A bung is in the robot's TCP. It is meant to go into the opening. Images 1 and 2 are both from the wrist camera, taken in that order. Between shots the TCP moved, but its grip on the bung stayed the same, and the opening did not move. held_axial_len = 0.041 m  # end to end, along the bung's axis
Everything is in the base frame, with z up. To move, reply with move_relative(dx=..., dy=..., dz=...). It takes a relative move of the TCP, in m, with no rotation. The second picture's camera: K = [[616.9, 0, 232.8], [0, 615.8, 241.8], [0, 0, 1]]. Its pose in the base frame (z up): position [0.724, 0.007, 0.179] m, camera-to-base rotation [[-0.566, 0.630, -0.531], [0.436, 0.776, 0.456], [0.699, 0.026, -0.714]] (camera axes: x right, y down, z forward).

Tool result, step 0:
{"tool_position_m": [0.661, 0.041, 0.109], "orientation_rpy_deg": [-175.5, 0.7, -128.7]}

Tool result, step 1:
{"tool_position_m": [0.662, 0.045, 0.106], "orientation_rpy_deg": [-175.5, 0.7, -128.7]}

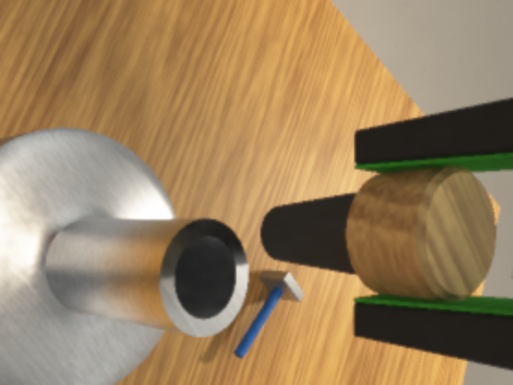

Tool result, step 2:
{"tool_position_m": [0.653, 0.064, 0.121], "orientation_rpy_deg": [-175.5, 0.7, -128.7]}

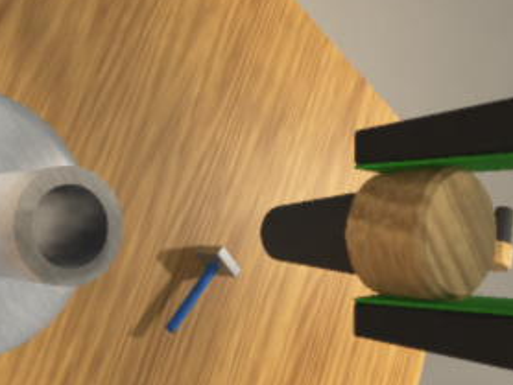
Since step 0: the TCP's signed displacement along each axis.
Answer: [-0.008, 0.023, 0.012]
